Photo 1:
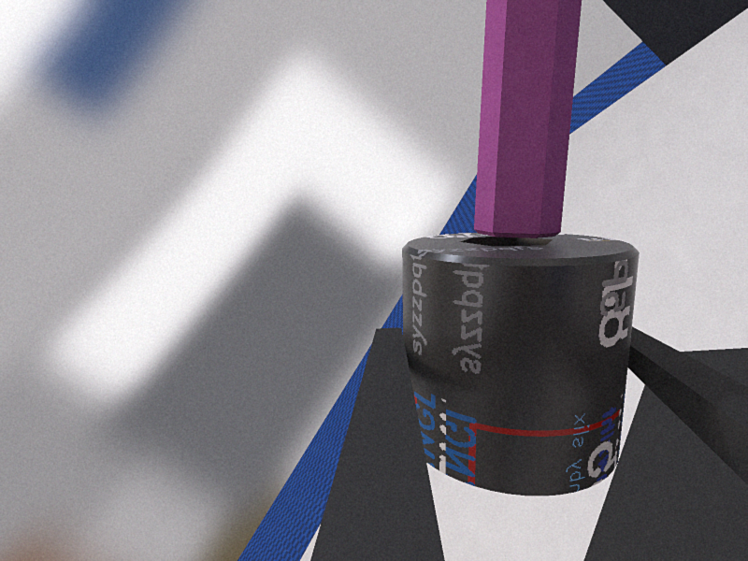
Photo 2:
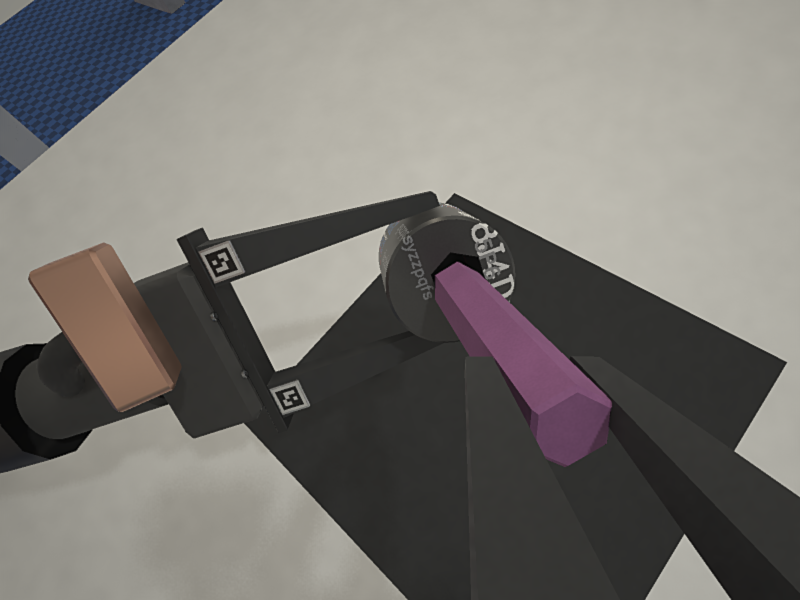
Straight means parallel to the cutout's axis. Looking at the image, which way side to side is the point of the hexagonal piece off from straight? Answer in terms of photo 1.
Left

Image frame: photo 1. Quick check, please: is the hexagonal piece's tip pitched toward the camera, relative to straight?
Yes

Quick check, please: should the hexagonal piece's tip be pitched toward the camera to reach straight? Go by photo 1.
No

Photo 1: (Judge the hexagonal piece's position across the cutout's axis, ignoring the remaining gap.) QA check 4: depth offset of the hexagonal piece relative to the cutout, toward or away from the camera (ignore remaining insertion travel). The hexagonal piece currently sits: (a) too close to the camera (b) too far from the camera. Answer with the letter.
a

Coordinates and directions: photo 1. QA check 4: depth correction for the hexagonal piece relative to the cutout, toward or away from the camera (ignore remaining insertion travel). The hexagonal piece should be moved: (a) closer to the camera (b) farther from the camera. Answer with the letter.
b

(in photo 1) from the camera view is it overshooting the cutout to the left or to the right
to the right
